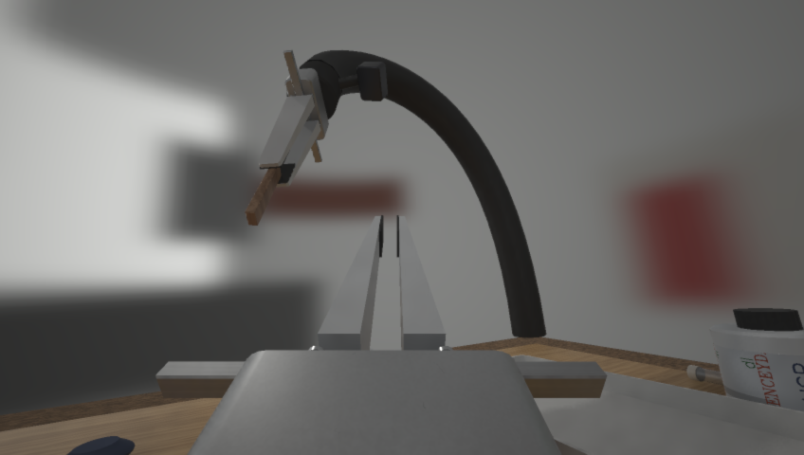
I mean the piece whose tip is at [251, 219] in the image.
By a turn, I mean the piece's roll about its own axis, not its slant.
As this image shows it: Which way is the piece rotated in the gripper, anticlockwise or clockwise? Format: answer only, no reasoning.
Clockwise
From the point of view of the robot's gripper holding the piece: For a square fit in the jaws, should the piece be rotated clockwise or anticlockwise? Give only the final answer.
Clockwise
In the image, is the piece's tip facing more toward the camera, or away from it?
Toward
